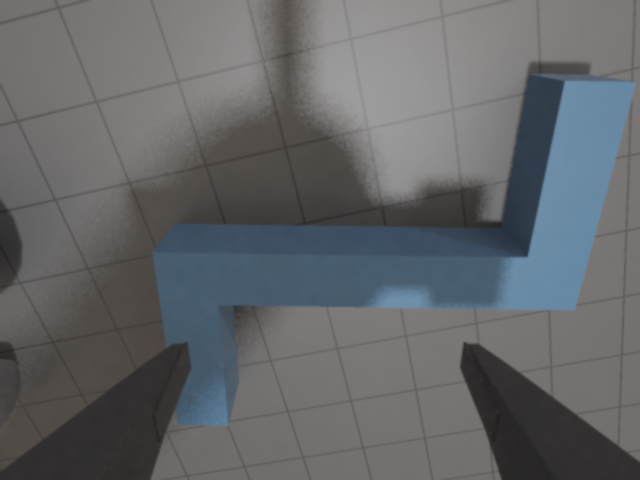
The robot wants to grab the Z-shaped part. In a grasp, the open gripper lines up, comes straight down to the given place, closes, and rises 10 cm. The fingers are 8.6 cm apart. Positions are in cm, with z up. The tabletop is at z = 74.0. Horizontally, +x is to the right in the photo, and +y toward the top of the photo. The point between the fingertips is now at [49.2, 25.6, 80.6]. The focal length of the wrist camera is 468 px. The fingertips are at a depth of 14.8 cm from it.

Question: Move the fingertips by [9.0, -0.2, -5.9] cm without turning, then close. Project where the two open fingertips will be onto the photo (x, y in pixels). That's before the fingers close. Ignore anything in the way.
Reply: [434, 274] and [633, 274]

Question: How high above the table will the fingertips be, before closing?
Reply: 0.7 cm

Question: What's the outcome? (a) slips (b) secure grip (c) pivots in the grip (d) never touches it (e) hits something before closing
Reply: e
